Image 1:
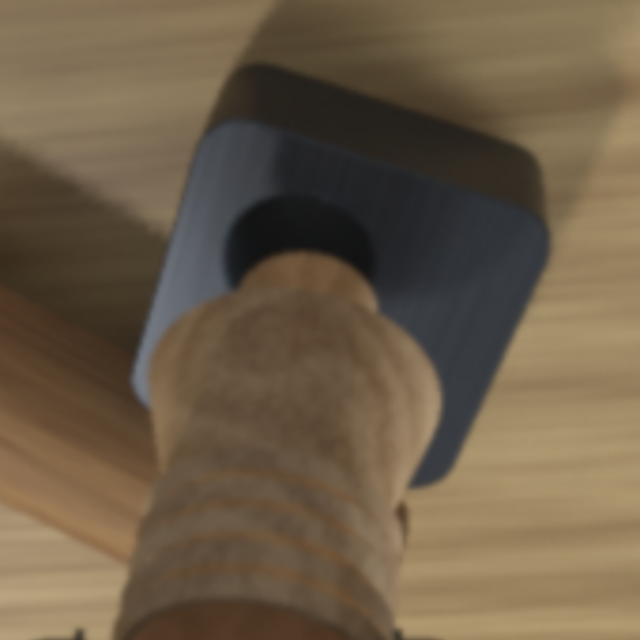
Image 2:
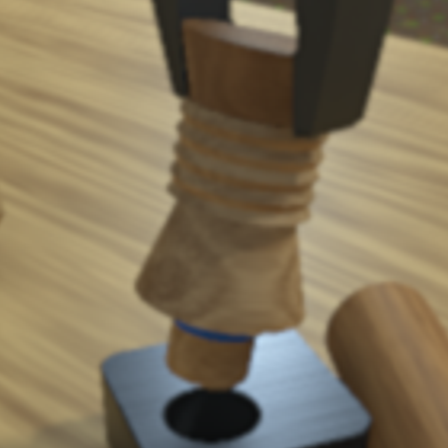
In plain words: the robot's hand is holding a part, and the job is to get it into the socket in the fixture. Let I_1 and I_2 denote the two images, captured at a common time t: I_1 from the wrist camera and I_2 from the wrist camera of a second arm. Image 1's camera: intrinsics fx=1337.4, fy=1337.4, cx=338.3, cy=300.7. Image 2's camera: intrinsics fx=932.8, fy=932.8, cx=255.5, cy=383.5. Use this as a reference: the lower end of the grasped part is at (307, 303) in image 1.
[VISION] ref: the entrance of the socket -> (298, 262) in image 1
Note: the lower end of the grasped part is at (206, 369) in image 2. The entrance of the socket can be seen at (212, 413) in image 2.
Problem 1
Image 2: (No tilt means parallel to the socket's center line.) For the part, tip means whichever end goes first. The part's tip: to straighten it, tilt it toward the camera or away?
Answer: Away, by 7.1°.
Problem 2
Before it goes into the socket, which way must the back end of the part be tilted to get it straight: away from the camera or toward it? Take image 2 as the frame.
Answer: The back end must be tilted 7.1° toward the camera.
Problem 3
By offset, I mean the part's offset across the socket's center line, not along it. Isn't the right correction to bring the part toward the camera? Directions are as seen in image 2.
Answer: Yes
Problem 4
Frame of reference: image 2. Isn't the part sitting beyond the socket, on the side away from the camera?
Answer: Yes
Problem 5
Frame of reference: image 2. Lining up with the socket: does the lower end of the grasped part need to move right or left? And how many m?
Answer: right, 0.0012 m
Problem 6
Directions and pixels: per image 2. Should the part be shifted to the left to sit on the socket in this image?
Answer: No
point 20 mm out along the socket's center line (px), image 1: (283, 336)
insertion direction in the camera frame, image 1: [0.08, -0.51, 0.86]
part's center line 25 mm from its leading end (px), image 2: (226, 265)
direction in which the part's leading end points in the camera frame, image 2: [-0.19, 0.88, 0.44]
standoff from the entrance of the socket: 0.0109 m
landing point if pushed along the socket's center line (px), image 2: (206, 408)
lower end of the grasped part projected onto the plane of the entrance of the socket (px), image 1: (315, 265)
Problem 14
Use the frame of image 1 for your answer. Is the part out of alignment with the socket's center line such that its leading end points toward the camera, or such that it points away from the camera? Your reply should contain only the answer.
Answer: toward
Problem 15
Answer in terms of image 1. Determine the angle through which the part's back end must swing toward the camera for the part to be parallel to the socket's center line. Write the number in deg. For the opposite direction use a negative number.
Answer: 12.2
